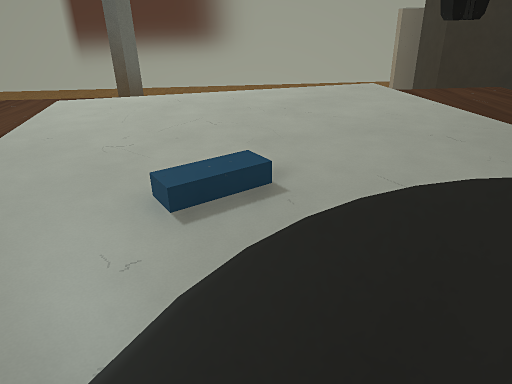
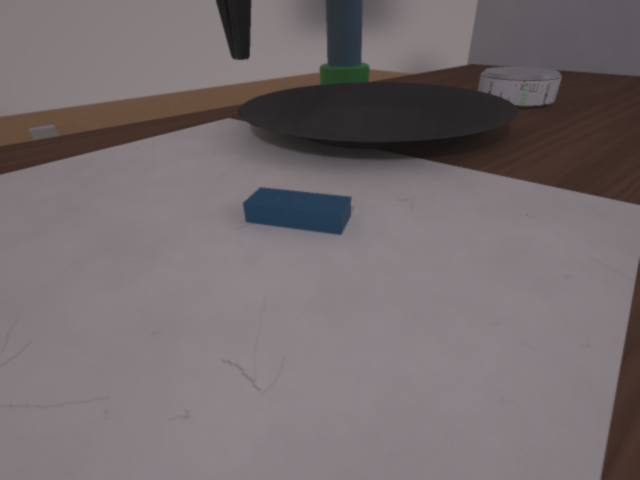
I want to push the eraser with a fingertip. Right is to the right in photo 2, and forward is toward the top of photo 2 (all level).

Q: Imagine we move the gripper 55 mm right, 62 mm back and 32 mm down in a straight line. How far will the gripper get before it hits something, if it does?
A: All the way
